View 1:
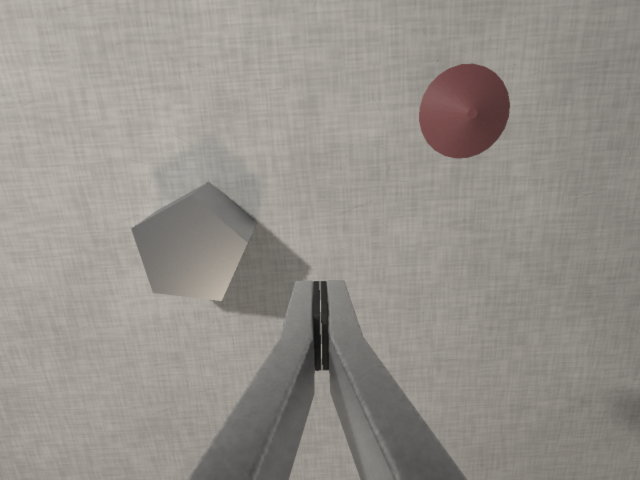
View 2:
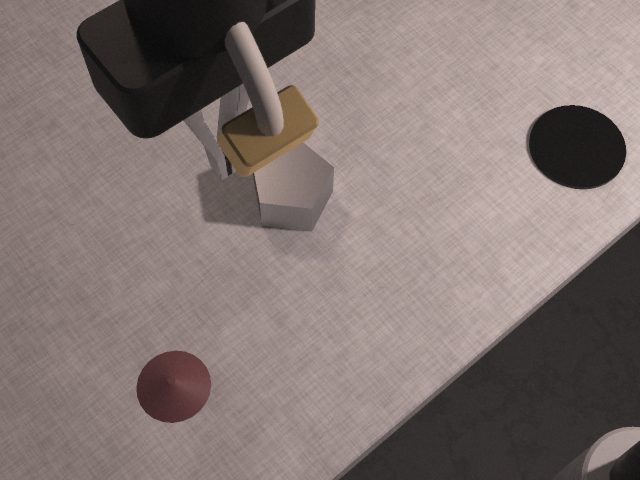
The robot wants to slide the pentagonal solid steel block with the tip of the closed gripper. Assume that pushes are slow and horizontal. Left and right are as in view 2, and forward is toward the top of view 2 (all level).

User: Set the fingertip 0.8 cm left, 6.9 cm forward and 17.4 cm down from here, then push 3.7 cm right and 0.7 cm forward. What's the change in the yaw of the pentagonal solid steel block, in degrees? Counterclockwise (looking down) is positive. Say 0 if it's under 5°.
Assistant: 0
